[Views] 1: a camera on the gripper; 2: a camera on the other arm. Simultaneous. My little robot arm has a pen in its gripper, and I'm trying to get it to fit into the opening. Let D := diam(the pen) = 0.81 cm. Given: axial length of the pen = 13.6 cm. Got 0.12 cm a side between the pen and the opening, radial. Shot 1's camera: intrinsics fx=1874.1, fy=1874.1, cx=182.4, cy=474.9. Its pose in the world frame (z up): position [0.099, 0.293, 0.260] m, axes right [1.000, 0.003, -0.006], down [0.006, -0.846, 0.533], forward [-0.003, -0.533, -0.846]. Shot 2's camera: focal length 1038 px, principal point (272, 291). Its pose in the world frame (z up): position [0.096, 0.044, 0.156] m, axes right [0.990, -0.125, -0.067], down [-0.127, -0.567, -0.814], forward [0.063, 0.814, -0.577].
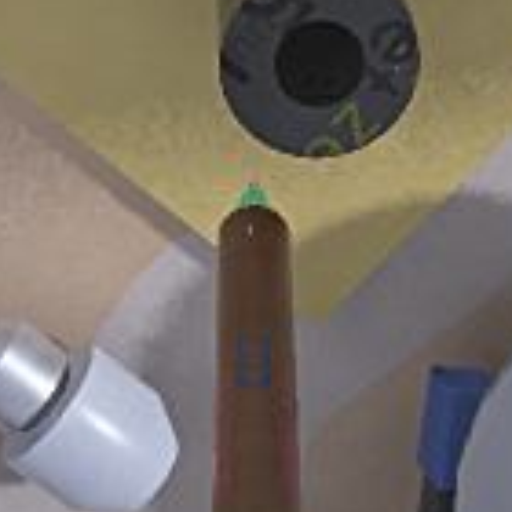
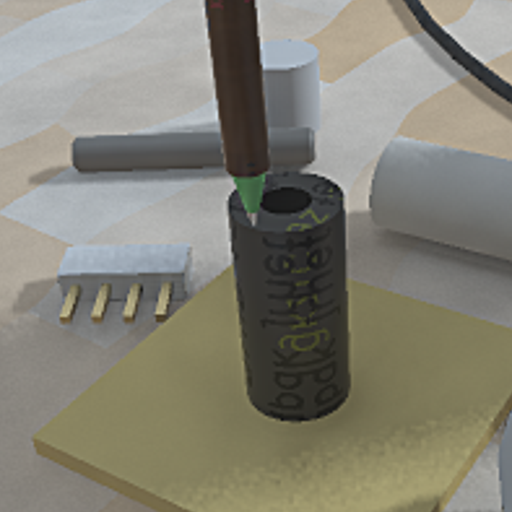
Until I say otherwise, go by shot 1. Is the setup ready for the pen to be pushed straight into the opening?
No. Swing the pen's rear end 4.6° toward the viewer, pivoting on its leading end. Move the pen 9.0 mm to the right and 11.9 mm toward the viewer. Then push it straight in.
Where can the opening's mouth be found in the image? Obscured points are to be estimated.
(319, 64)
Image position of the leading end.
(253, 183)
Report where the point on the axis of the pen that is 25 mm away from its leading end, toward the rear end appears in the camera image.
(254, 295)
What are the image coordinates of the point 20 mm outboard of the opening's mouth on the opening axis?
(330, 130)
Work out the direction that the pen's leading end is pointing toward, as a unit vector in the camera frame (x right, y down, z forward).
[0.03, -0.60, 0.80]
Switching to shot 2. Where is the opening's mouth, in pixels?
(285, 200)
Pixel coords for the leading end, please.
(254, 223)
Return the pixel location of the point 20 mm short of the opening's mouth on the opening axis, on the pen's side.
(279, 107)
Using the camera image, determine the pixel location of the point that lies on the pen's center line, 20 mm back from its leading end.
(244, 129)
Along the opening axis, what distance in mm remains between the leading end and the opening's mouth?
3.7 mm
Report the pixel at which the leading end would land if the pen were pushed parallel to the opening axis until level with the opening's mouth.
(255, 240)
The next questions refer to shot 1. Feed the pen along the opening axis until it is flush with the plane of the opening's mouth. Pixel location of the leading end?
(252, 170)
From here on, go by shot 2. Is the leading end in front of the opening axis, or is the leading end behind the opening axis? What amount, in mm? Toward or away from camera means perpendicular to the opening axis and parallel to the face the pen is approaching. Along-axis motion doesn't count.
13.6 mm in front
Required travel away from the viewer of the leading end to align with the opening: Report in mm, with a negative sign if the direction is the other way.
13.6
